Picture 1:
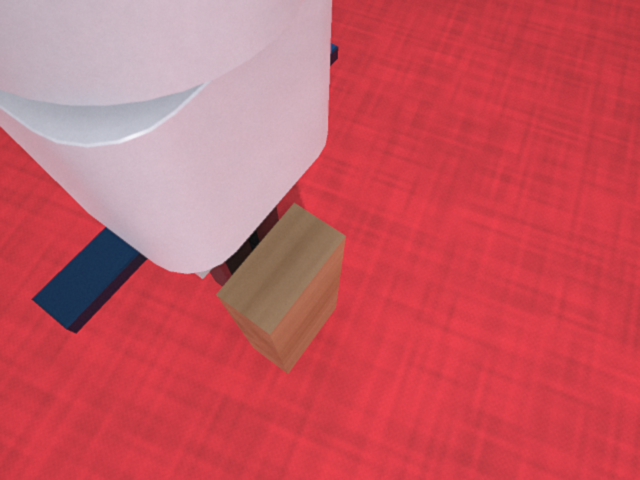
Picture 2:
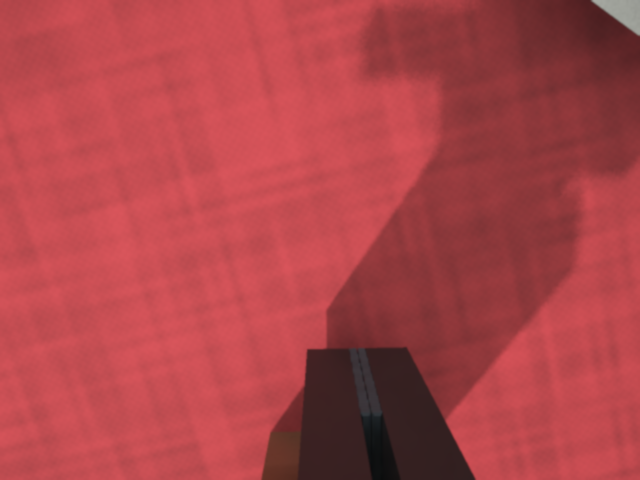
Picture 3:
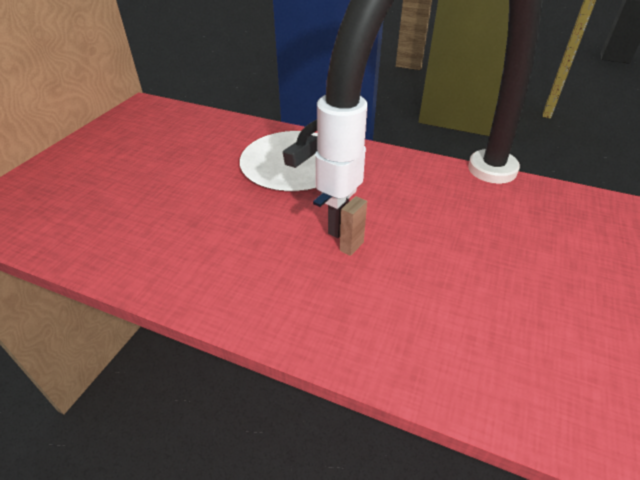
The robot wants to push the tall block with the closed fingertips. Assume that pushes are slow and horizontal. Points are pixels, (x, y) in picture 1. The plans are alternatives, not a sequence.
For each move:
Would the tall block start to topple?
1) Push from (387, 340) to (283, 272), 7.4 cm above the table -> Yes.
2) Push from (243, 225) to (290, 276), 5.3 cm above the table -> Yes.
